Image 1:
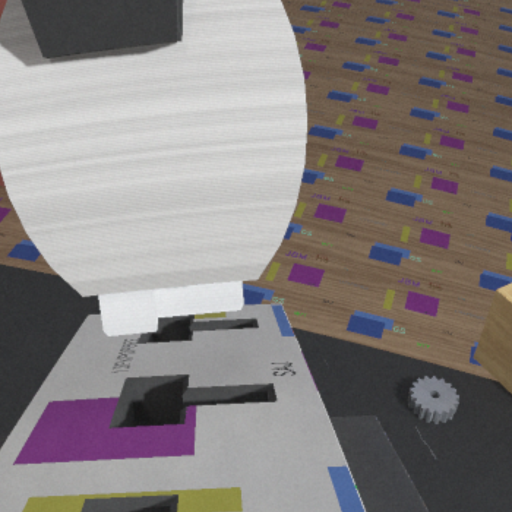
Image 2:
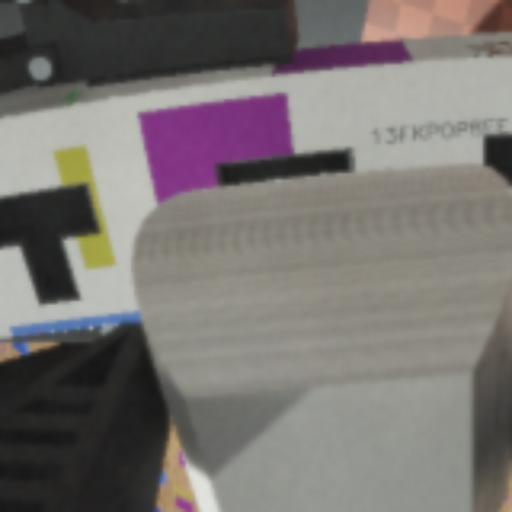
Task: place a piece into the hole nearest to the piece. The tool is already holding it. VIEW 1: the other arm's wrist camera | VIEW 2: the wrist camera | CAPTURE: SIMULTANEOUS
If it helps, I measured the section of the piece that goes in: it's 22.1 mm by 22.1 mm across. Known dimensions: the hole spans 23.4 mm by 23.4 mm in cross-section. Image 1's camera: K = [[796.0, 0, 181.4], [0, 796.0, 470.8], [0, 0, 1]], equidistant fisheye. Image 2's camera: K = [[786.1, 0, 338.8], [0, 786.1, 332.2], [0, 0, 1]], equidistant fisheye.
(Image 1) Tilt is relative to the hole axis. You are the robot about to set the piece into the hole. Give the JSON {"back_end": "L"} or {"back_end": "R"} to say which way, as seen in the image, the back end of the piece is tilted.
{"back_end": "L"}

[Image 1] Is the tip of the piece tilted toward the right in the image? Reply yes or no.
yes

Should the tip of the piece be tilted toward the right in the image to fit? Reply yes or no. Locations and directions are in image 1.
no

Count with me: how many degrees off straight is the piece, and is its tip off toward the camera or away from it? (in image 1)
4 degrees, away from the camera.

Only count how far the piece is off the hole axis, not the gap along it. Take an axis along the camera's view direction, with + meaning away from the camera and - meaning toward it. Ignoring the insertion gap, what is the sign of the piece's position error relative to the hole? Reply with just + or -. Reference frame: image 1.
+

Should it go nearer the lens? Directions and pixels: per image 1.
Yes

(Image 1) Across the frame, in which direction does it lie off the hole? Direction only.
left

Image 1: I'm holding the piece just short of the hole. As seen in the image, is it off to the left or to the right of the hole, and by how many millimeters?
To the left, 2.3 mm

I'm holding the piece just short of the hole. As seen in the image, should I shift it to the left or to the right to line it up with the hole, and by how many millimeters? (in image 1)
To the right, 2.3 mm
